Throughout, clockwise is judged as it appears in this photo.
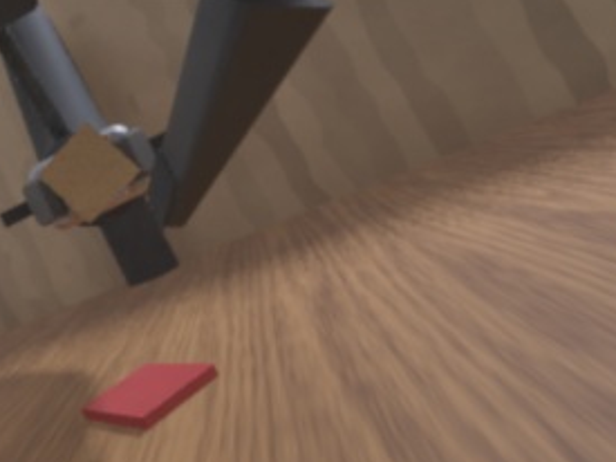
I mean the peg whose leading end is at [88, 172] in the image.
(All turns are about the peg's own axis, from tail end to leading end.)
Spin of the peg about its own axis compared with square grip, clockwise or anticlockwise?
Anticlockwise
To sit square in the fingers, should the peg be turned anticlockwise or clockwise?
Clockwise
